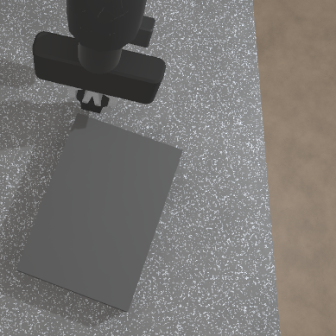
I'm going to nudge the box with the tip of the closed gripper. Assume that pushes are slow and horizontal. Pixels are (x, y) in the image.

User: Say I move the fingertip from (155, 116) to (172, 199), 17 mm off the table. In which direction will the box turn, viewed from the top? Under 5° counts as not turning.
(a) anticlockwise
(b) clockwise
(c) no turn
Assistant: b
